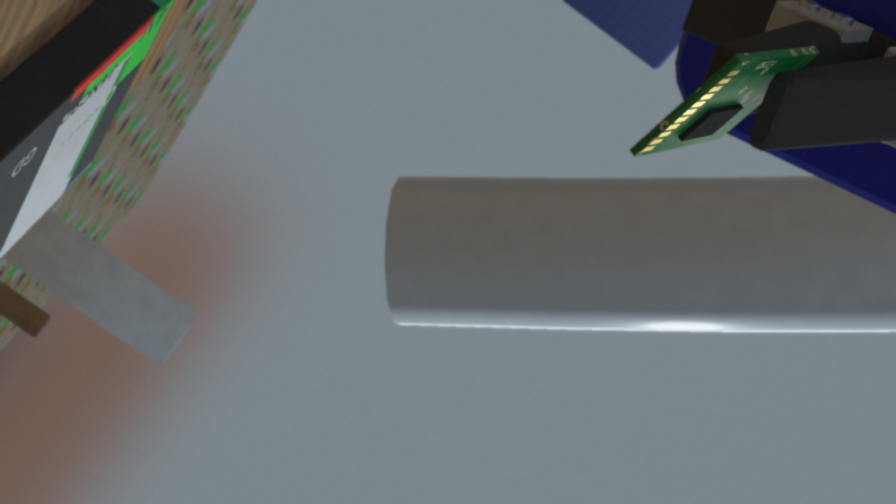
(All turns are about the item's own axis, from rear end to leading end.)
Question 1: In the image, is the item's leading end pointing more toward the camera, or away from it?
Toward
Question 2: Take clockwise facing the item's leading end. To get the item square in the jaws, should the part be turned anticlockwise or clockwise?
Anticlockwise
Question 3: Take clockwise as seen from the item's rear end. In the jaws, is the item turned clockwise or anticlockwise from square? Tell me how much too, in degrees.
Anticlockwise, 28°
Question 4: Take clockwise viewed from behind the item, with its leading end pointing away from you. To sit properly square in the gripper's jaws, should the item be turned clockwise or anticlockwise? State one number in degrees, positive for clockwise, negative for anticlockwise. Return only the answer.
28
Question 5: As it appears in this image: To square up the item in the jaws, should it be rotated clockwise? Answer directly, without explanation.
No
